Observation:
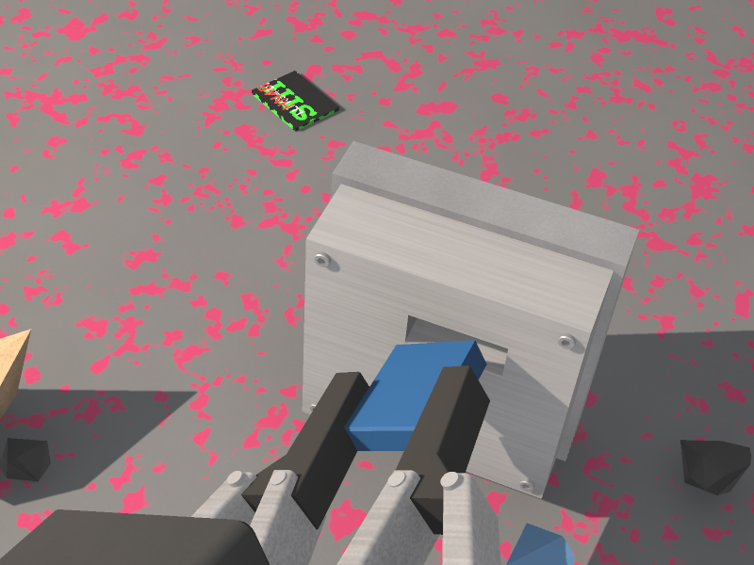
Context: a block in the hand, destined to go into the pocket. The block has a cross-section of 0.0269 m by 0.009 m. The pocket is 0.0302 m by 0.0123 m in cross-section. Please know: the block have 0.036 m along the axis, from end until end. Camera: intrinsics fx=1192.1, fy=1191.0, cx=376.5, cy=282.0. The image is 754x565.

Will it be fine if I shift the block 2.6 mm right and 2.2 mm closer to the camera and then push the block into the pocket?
No. Tilt the block's rear end 4 deg right and 3 deg farther from the camera, pivoting on its leading end. Twist it 32 deg clockwise, as seen from its rear end. Then make that move, and slide it straight in.
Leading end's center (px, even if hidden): (441, 352)
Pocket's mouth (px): (455, 345)
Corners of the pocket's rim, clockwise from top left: (408, 314), (508, 348), (502, 375), (405, 342)
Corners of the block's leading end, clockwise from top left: (400, 345), (474, 340), (484, 360), (410, 364)
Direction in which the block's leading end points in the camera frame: [0.42, -0.61, 0.67]
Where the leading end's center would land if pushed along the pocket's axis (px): (445, 345)
